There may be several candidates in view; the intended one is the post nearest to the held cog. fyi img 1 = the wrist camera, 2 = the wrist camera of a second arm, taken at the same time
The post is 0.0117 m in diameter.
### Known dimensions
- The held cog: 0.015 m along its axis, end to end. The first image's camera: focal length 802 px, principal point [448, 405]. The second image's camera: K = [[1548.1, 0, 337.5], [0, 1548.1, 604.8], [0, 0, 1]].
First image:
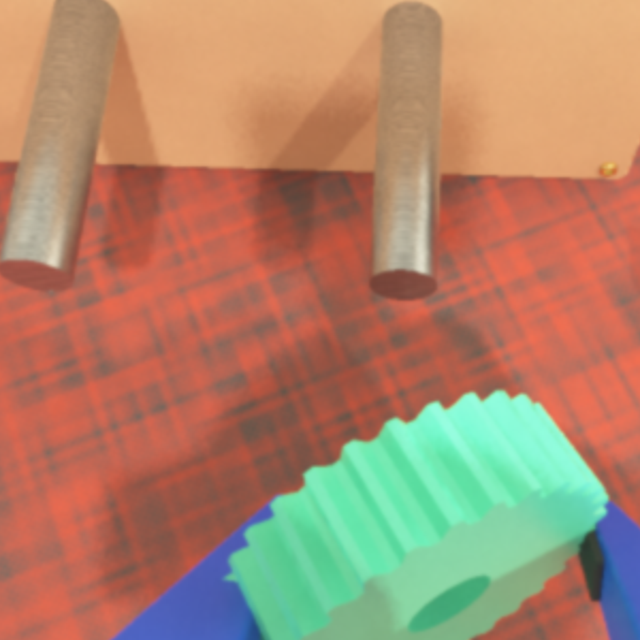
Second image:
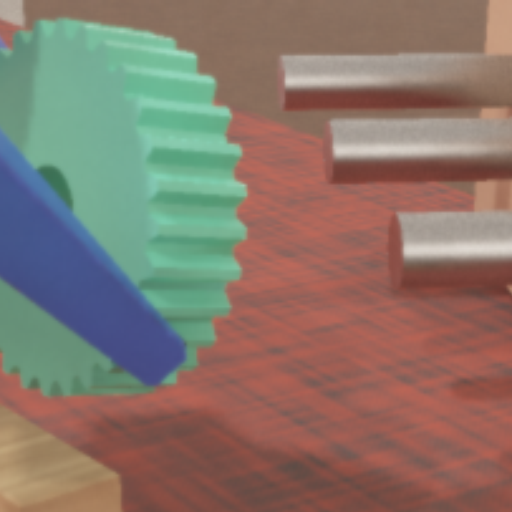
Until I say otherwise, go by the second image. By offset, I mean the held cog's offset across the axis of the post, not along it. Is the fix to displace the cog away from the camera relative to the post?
Yes
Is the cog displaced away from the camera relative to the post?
No
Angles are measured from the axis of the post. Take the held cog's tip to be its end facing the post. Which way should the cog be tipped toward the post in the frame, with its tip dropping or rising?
rising
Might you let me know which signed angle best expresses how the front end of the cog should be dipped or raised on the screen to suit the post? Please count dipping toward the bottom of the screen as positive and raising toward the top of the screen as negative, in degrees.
-3°
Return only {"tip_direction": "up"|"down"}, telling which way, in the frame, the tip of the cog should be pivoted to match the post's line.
{"tip_direction": "up"}
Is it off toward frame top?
Yes
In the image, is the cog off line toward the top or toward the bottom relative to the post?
Toward the top
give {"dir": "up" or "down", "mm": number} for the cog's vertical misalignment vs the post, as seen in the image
{"dir": "up", "mm": 6}
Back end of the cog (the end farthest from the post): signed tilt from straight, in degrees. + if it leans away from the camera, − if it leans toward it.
-34°
